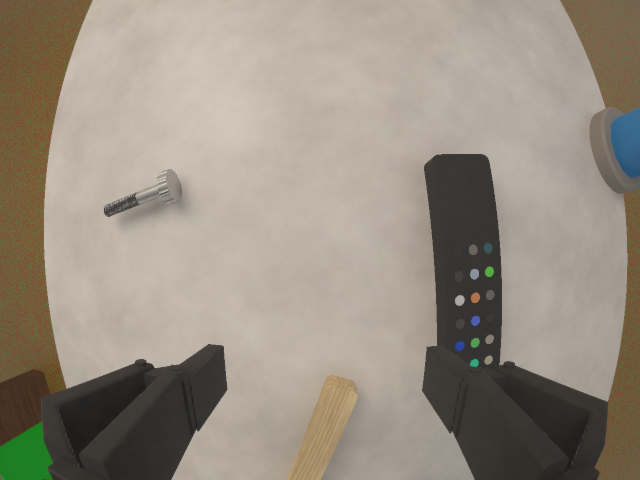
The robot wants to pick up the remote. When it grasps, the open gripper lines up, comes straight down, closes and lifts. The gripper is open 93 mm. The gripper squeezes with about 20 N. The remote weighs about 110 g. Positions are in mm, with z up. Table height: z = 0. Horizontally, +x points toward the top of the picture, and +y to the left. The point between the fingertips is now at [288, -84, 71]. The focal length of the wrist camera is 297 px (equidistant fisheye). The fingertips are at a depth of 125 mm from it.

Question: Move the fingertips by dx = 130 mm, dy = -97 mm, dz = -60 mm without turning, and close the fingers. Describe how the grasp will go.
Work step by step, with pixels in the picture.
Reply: Open fingertips: [400, 137] and [514, 149]
Their height above the table: 11 mm
Way in: clear.
The fingers overlap it by 7 mm from their tips.
They only catch its edge, so the first finger pushes it aside.
Answer: A finger catches its edge, and pushes it aside.

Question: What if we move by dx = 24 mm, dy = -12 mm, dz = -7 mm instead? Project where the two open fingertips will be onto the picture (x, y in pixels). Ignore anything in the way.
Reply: [251, 317] and [446, 315]

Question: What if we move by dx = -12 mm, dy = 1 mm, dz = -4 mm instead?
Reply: [228, 387] and [417, 388]

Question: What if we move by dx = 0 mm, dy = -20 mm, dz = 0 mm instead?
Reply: [267, 371] and [462, 365]

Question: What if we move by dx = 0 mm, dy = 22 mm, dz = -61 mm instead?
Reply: [223, 330] and [362, 334]
